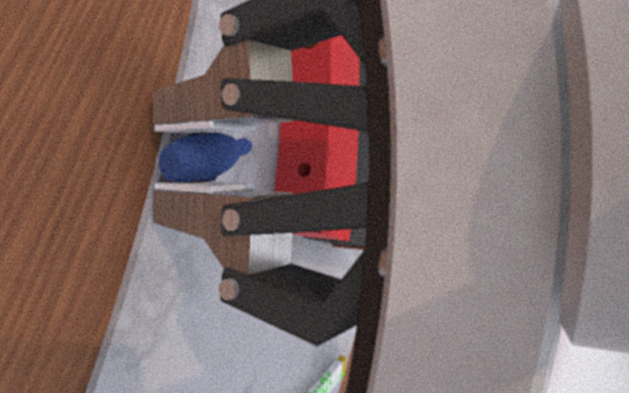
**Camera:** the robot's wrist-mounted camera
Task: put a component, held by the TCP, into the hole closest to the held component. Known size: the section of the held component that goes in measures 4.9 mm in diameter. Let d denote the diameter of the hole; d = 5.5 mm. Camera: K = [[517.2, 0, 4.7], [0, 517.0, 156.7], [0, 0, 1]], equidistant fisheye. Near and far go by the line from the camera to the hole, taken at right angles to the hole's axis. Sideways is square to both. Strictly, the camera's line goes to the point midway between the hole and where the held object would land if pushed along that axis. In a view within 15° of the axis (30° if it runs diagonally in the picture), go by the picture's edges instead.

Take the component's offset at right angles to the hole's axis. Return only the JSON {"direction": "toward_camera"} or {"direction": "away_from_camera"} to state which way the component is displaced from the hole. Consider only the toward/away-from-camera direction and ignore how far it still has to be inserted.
{"direction": "away_from_camera"}
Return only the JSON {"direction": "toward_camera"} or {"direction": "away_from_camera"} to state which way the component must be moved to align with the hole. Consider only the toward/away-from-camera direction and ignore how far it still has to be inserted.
{"direction": "toward_camera"}
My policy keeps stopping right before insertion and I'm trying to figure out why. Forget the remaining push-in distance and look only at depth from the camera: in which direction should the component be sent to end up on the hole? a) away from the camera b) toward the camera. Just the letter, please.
b
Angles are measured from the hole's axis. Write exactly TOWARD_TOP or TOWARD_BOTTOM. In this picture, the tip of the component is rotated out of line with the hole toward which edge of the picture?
TOWARD_TOP
